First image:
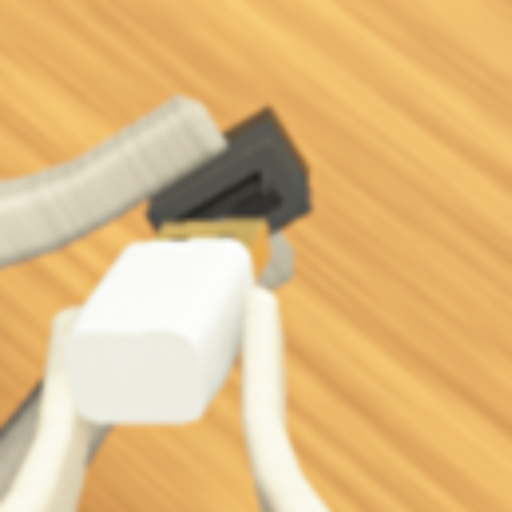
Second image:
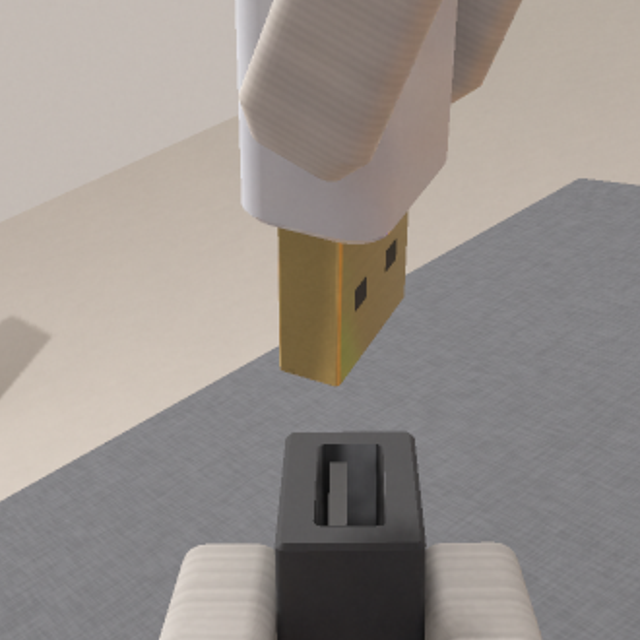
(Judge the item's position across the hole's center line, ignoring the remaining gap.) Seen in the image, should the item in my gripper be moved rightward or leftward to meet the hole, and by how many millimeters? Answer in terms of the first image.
Rightward, 0.9 mm
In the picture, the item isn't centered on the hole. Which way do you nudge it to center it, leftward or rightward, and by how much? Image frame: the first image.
Rightward, 0.9 mm
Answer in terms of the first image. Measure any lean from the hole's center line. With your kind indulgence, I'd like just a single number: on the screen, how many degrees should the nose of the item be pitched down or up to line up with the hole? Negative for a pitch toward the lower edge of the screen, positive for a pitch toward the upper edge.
-8.7°
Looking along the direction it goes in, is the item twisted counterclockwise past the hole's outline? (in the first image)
No.
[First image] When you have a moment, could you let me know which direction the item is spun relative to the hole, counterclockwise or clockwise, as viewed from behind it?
Clockwise
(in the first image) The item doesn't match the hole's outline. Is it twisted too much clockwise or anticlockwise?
clockwise
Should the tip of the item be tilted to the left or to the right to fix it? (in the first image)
The tip should be tilted to the left.
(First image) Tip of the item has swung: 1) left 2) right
2
